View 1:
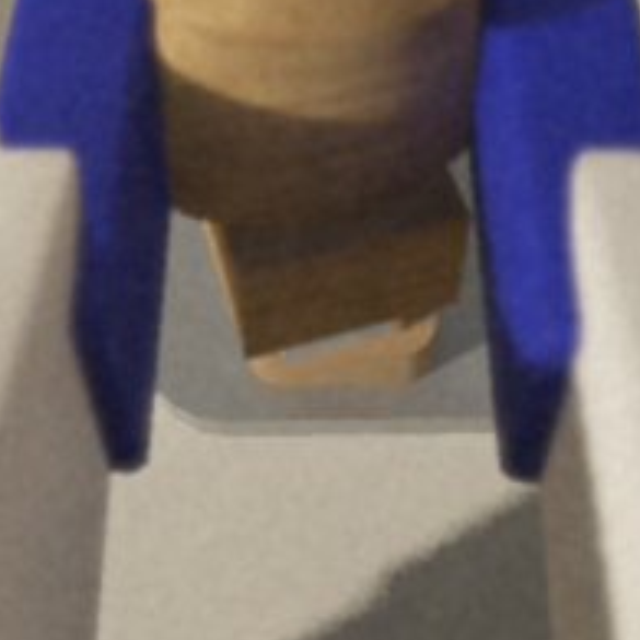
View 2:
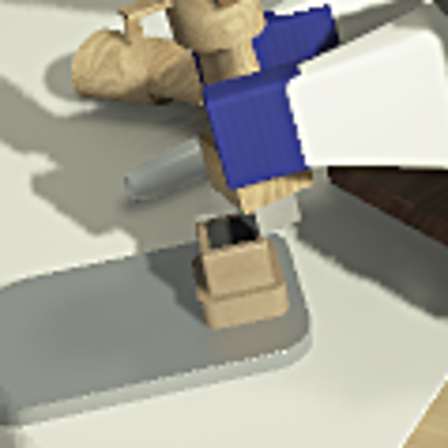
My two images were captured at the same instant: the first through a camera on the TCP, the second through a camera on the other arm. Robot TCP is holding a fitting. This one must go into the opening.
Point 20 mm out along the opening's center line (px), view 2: [212, 140]
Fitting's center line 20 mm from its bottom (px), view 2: [245, 126]
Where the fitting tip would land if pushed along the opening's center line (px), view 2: [272, 224]
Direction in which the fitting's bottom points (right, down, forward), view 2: [0.24, 0.90, 0.36]
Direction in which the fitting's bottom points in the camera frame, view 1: [0.06, 0.67, 0.74]
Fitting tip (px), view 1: [321, 302]
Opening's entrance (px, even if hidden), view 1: [326, 216]
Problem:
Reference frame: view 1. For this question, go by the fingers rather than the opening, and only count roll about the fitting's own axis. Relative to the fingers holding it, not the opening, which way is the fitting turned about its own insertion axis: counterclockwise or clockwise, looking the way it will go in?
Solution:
Counterclockwise
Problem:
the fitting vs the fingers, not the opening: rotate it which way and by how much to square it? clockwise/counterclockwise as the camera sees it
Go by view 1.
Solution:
clockwise, 17.7°
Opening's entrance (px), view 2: [230, 232]
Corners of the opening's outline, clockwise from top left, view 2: [205, 224], [249, 215], [256, 240], [210, 250]
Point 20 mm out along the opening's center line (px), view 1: [302, 73]
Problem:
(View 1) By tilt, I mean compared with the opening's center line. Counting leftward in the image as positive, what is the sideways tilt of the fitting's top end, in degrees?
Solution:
-5.7°
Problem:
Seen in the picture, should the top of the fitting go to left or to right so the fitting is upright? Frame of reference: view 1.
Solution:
left
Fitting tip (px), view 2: [271, 221]
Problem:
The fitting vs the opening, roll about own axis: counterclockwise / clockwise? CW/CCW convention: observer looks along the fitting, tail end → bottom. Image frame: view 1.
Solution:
Counterclockwise
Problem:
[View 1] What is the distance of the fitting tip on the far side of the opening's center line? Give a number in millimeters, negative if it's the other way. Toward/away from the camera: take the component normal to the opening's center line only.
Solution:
-8
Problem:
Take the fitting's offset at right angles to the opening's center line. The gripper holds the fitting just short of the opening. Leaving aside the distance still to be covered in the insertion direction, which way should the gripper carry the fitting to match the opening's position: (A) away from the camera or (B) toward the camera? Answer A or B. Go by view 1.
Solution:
A
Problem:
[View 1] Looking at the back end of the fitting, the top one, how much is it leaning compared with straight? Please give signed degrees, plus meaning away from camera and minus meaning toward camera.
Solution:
+3.7°
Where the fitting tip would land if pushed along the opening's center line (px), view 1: [322, 307]
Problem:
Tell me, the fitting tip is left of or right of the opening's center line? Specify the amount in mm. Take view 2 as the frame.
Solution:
8 mm right
